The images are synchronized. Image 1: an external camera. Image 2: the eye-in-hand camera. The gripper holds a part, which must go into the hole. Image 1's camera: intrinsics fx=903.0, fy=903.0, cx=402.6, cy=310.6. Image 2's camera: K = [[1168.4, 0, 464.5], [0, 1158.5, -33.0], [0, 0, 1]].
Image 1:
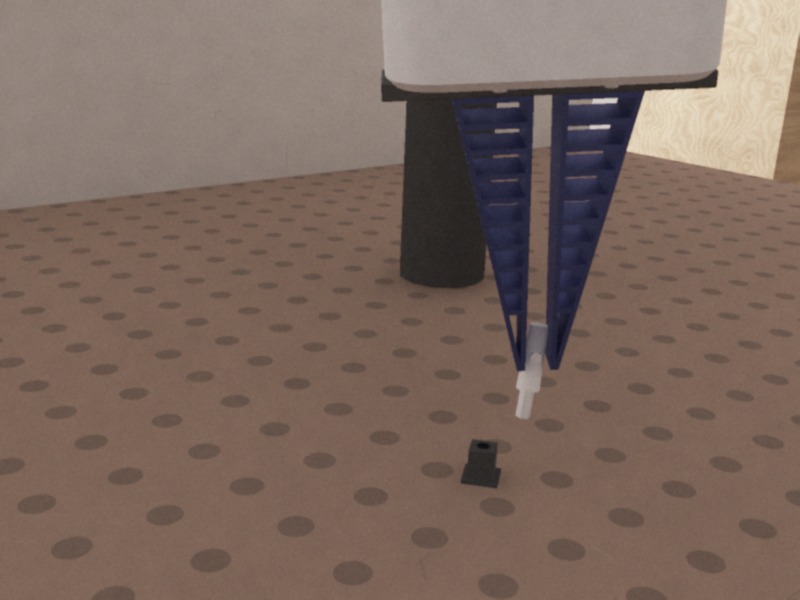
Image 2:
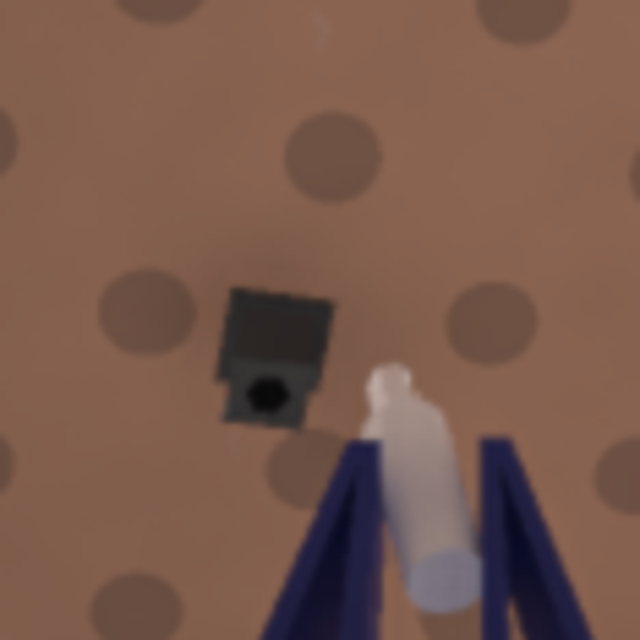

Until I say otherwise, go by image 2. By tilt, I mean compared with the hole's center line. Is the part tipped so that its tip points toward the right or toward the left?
Its tip points toward the left.
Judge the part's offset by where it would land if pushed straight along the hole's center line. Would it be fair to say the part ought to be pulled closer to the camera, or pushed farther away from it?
pushed
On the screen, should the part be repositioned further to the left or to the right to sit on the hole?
It should be repositioned further to the left.
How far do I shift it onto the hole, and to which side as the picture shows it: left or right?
14.7 mm to the left
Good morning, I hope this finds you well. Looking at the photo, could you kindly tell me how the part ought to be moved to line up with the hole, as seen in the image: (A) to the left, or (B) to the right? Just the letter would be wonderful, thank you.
A
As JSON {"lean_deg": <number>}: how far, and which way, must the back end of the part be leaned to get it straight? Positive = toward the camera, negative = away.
{"lean_deg": -5.9}
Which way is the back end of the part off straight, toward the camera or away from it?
Toward the camera, by 5.9°.
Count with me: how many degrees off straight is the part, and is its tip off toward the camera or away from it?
5.9 degrees, away from the camera.
